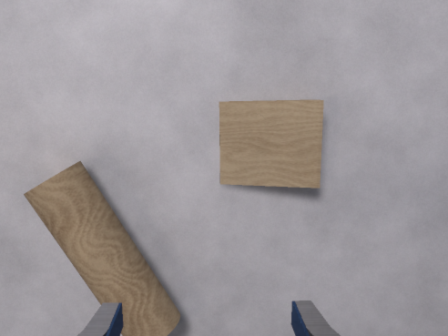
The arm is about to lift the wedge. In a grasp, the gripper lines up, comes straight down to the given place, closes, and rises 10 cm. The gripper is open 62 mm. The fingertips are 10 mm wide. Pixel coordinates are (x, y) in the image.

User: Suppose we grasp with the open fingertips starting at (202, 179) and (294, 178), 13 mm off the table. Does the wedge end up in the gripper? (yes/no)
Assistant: no
